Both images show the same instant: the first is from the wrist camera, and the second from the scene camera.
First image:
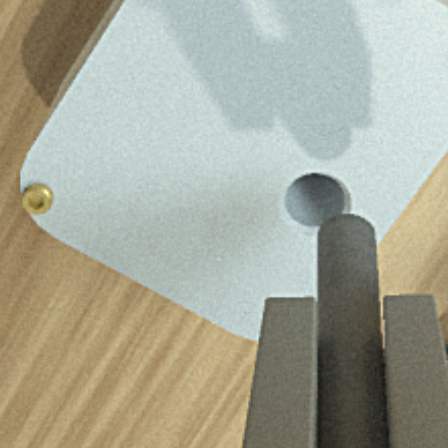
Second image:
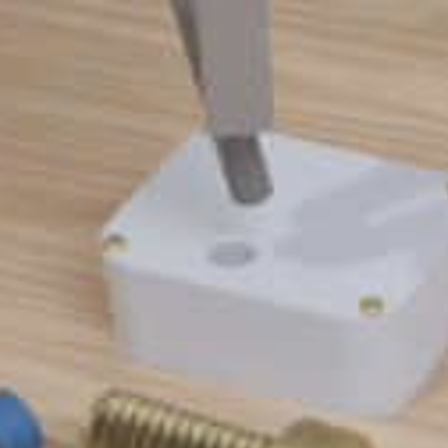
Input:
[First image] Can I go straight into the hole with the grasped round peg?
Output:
No. Tilt the grasped round peg's back end 8.8° nearer to the camera, pivoting on its tip. Move the grasped round peg 5.1 mm to the left and 5.9 mm further from the camera. Then guide it straight in.
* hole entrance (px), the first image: [314, 204]
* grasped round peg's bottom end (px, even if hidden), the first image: [346, 233]
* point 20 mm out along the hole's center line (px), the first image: [313, 281]
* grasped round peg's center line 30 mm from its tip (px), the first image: [352, 405]
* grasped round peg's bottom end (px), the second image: [252, 195]
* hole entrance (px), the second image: [231, 251]
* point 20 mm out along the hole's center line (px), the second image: [220, 169]
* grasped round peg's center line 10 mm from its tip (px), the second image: [240, 154]
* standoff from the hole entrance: 16.3 mm
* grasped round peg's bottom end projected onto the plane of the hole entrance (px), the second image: [260, 262]
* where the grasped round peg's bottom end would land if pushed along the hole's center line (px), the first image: [345, 173]
